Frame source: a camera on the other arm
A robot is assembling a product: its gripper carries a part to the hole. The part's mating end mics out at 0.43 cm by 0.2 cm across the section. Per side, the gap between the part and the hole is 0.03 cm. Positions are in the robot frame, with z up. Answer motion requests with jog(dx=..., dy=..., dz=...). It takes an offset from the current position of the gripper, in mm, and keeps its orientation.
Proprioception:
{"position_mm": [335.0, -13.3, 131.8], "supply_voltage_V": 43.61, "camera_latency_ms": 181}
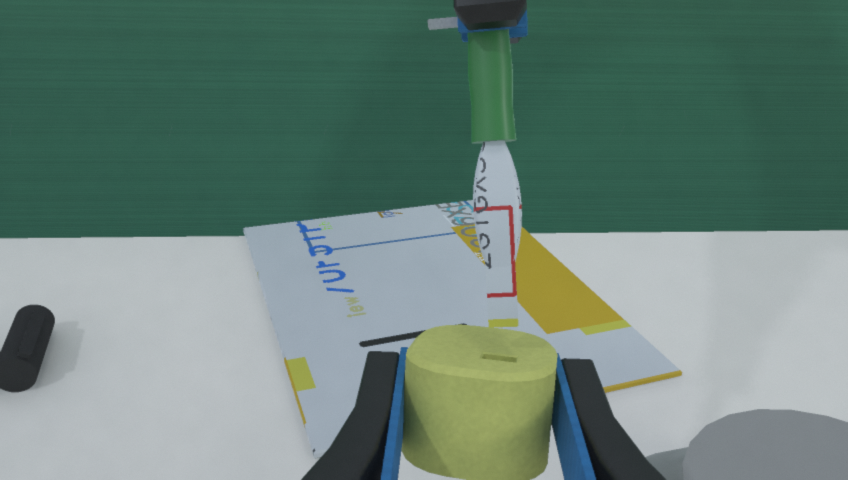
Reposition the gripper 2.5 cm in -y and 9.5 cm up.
jog(dx=0.0, dy=-25.0, dz=95.0)
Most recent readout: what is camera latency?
181 ms
